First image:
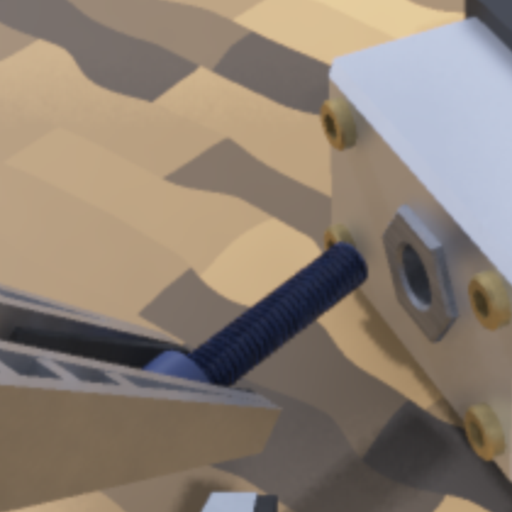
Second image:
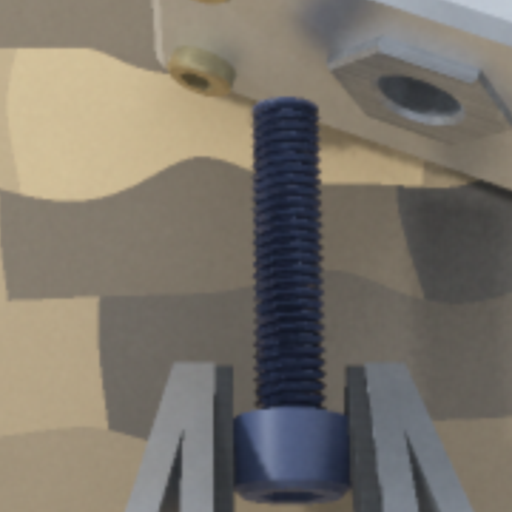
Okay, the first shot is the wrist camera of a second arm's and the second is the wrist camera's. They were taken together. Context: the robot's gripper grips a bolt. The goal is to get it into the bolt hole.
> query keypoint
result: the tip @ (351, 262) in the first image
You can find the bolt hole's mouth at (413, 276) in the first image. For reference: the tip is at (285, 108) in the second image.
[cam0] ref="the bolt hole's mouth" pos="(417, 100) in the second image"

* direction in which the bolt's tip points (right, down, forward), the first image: [0.64, -0.44, 0.63]
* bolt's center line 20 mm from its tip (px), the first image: (231, 353)
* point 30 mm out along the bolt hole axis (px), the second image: (297, 438)
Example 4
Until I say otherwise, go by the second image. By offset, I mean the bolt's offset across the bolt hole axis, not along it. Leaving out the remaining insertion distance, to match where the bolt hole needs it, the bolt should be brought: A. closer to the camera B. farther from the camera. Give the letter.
A
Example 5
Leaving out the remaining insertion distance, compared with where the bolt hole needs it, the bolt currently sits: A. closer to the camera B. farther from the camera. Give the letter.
B
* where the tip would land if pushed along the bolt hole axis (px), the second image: (295, 82)
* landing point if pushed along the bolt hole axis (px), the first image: (371, 255)
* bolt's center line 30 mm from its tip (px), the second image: (291, 462)
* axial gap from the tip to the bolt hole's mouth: 2.7 mm
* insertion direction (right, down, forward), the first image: [0.87, -0.26, 0.42]
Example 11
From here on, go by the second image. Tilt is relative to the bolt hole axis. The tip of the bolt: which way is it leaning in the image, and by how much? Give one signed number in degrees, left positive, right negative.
20.8°
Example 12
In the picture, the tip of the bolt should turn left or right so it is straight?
right
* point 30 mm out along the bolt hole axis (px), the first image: (169, 363)
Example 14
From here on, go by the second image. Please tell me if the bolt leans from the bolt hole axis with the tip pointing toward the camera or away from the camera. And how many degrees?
toward, 0.2 degrees
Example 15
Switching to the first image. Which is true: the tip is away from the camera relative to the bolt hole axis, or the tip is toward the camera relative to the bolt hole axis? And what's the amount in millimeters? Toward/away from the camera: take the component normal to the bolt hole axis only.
away, 10.9 mm
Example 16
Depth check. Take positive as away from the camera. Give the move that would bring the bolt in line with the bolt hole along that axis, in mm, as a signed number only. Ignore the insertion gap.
-10.9
